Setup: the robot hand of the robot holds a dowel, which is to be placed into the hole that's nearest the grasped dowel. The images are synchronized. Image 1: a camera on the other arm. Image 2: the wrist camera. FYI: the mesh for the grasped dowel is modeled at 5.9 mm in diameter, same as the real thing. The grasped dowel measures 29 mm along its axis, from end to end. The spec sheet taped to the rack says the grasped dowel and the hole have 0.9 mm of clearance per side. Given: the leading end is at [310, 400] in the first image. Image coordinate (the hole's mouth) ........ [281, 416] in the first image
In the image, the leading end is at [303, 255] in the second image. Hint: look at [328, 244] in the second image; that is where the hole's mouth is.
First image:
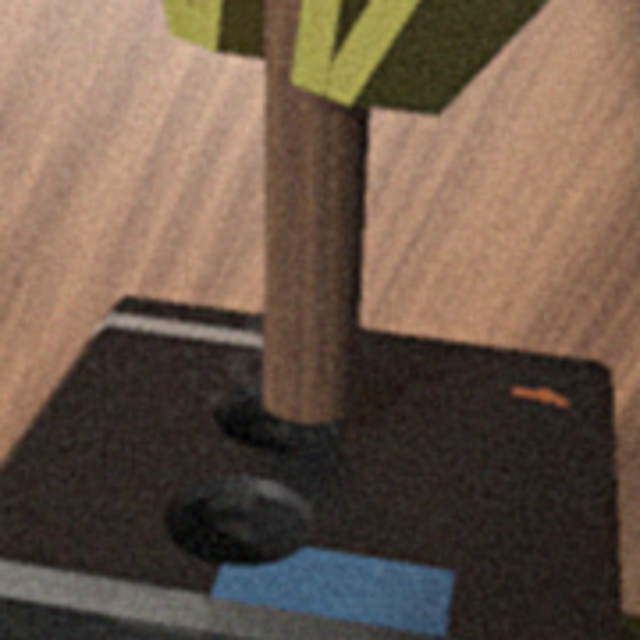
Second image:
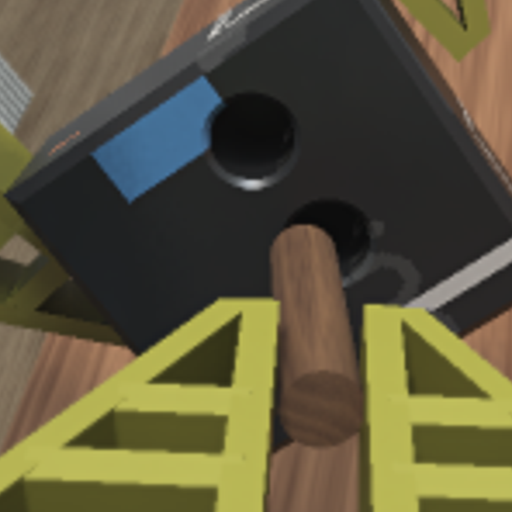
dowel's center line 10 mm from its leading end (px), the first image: [314, 250]
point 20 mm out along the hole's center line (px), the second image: [328, 337]
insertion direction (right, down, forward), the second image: [0.00, -0.34, 0.94]
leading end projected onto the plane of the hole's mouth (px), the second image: [303, 247]
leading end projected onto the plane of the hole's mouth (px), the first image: [308, 429]

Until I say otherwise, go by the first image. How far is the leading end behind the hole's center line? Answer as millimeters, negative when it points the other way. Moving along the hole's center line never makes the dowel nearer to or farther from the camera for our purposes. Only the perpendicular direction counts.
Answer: -1.4

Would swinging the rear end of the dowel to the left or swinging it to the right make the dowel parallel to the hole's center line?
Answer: right
